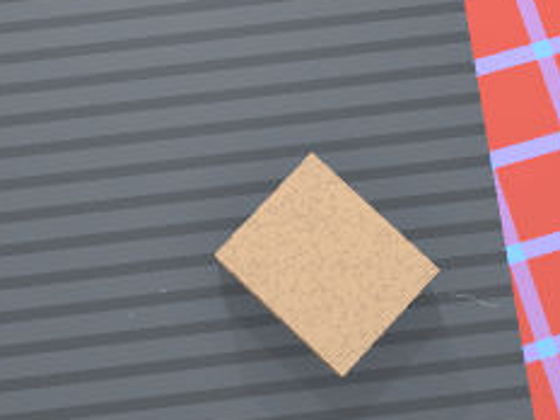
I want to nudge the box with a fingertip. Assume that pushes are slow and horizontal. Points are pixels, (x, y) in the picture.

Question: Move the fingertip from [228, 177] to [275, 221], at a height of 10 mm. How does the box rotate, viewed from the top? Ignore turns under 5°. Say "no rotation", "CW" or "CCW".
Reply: no rotation
